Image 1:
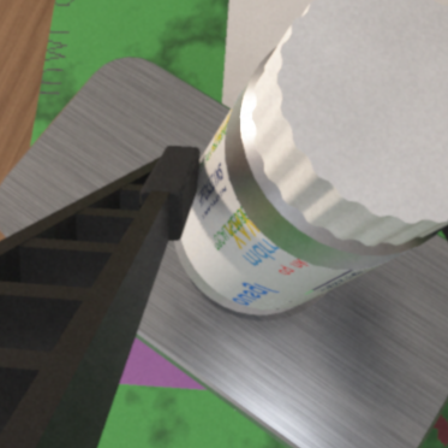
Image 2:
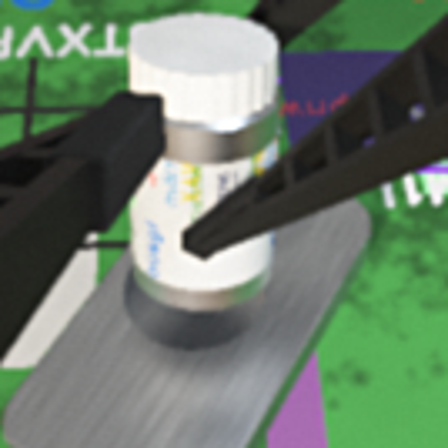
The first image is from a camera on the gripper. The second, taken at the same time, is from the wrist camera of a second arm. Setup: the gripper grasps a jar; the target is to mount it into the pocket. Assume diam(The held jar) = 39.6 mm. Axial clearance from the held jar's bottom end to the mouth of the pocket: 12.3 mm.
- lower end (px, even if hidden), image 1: (252, 232)
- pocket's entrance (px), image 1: (261, 239)
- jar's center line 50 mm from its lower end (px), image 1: (339, 154)
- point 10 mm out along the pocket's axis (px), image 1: (262, 226)
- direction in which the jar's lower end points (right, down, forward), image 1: [-0.22, 0.29, 0.93]
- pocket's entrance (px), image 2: (193, 290)
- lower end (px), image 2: (202, 272)
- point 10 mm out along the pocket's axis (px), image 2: (193, 270)
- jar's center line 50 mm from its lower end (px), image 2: (203, 120)
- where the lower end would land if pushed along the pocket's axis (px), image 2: (203, 296)
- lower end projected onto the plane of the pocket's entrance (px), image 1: (252, 248)
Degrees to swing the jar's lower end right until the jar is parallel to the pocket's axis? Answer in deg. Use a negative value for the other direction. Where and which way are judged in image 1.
16
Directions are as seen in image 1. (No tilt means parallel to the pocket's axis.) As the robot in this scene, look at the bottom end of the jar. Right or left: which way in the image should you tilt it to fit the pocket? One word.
right
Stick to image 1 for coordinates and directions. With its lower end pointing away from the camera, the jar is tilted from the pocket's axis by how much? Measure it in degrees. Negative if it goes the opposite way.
1
